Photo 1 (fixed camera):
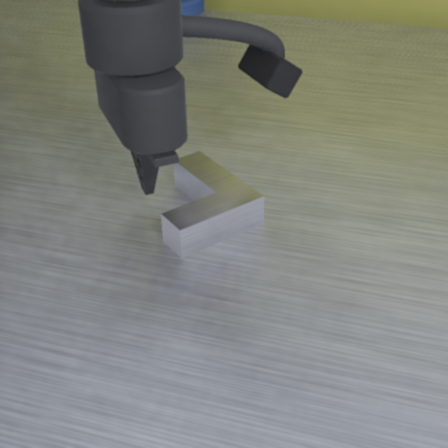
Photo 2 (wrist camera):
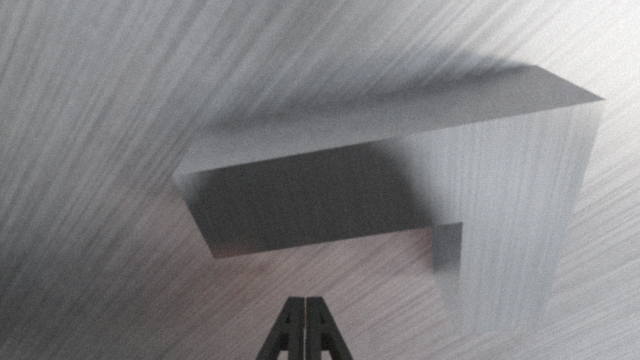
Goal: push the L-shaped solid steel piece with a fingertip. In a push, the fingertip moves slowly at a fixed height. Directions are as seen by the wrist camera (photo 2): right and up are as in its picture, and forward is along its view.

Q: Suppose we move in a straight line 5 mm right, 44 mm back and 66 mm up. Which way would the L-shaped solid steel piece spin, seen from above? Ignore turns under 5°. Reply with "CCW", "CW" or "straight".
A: CW

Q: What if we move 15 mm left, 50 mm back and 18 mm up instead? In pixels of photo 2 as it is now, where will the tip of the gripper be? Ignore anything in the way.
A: [199, 300]

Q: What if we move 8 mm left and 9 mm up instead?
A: [279, 275]

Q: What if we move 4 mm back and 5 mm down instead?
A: [304, 324]
